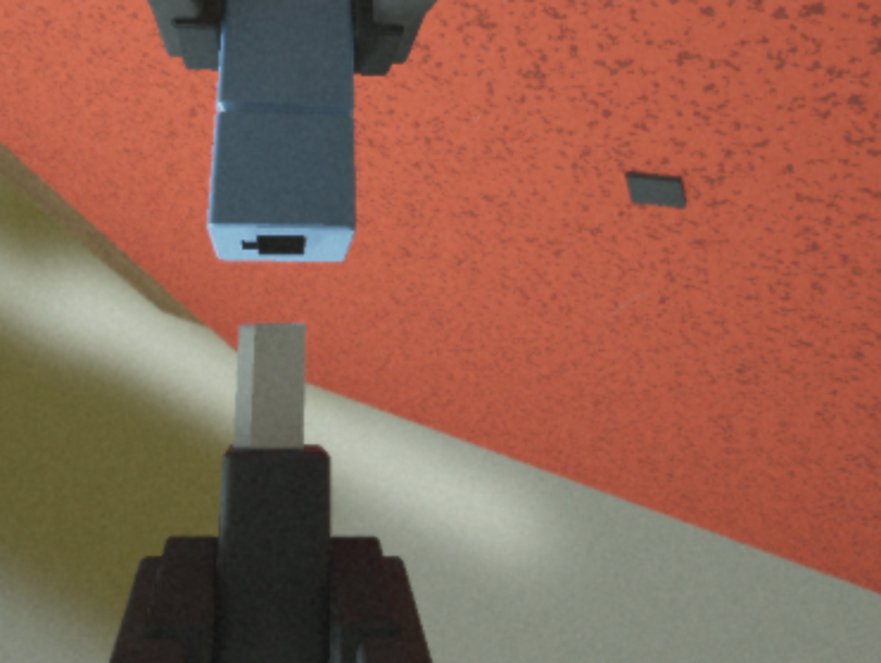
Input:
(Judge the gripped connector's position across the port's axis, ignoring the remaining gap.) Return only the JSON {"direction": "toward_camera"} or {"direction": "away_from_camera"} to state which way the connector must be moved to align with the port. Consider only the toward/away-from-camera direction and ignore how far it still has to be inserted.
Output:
{"direction": "toward_camera"}
